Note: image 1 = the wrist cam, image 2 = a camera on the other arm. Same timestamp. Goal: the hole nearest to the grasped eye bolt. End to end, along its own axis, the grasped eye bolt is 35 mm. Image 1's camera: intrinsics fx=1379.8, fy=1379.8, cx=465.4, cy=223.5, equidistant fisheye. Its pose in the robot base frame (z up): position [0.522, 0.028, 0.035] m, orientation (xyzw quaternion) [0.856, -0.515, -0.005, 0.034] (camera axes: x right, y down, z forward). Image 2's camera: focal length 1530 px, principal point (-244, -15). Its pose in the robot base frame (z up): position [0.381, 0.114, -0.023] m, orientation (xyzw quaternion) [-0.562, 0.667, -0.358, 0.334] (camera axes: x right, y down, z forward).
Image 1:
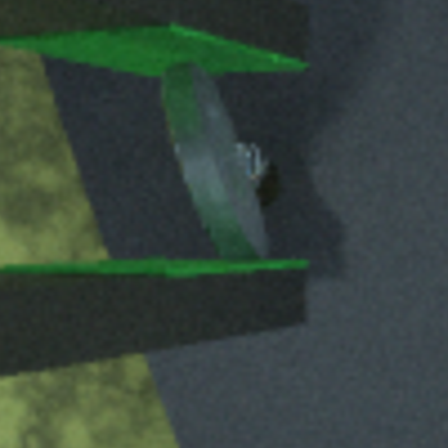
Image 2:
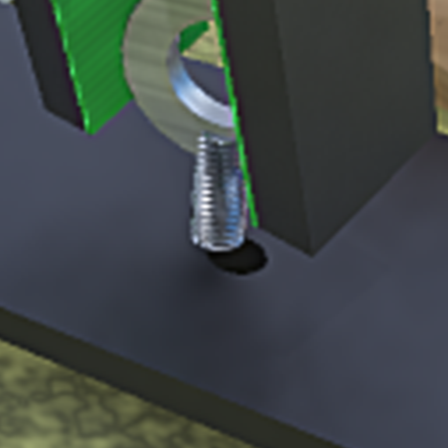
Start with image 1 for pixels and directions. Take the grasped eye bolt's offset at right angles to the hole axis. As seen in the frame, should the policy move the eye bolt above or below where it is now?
Below
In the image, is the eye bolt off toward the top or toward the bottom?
Top
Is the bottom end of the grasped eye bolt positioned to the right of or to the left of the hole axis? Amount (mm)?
1.1 mm left
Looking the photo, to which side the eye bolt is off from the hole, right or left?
Left
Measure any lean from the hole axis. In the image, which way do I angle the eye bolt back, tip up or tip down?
Tip up
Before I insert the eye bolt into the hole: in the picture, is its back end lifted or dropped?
Lifted
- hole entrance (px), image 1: (255, 183)
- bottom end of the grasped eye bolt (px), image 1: (244, 166)
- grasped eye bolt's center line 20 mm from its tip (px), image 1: (219, 163)
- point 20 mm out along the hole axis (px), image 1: (233, 189)
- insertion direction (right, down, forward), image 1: [-0.03, -0.06, 1.00]
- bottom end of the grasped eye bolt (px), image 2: (216, 235)
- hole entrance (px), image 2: (236, 254)
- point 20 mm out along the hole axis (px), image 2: (258, 113)
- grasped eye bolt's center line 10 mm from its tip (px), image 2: (222, 164)
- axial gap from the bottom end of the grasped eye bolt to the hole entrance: 2.0 mm
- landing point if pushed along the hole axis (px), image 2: (214, 248)
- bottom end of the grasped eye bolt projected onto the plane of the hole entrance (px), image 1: (246, 166)
